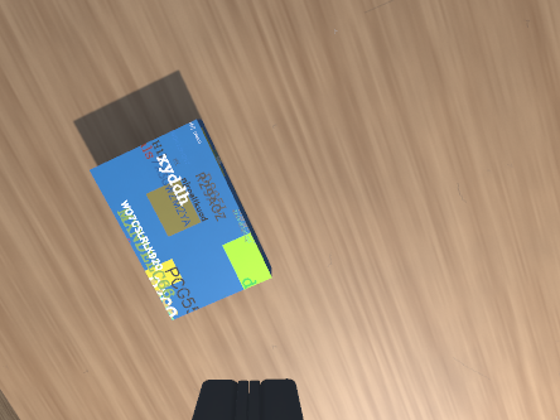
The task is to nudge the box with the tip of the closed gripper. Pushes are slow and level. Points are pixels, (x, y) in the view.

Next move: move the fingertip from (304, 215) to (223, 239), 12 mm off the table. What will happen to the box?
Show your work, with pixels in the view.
In the view, it goes mostly left.
The center of mass is at (186, 221).
The push's line passes below the center of mass.
Pushing left, below the center of mass, turns it clockwise.
Answer: It slides, and turns clockwise by about 25° (seen from above).
